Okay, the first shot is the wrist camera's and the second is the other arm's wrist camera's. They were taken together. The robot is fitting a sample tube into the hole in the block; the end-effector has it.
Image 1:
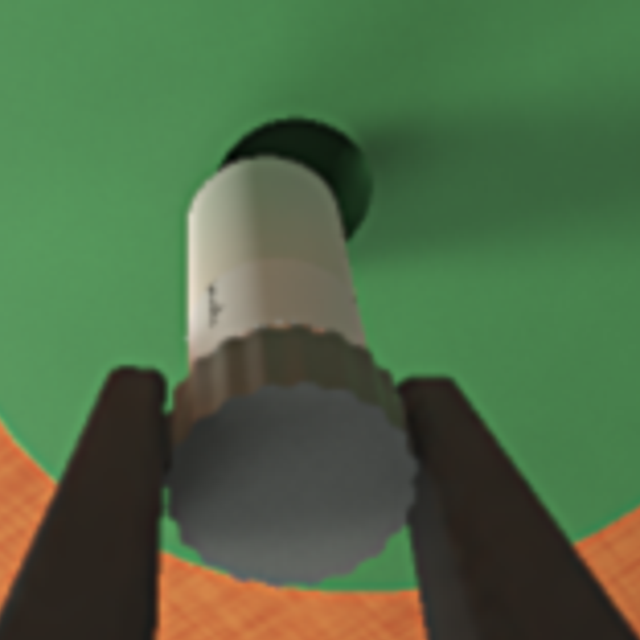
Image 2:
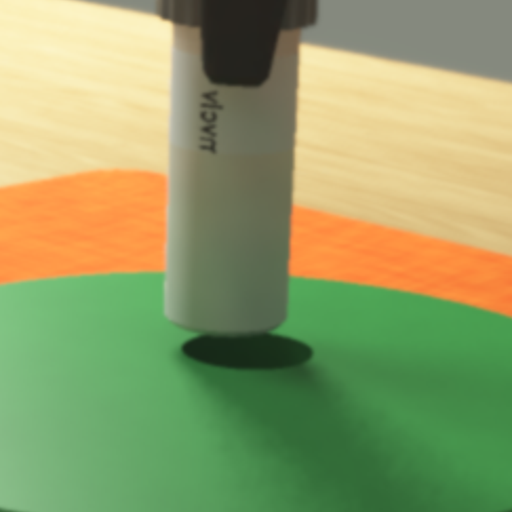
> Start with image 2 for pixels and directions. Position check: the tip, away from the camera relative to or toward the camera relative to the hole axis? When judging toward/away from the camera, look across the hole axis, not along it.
away
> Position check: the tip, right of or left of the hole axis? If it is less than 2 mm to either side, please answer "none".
left
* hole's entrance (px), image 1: (293,191)
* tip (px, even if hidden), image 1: (263,224)
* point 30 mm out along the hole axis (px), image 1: (309,308)
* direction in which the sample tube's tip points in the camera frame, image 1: [0.03, -0.33, 0.94]
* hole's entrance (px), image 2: (247,349)
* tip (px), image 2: (225,320)
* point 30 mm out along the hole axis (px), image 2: (255,150)
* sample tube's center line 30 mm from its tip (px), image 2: (233,121)
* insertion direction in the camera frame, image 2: [-0.05, 0.95, 0.30]
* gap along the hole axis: 3.5 mm
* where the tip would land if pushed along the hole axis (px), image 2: (224,342)
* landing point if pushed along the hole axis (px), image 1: (262,212)
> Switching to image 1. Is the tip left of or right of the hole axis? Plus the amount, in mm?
left, 4.2 mm
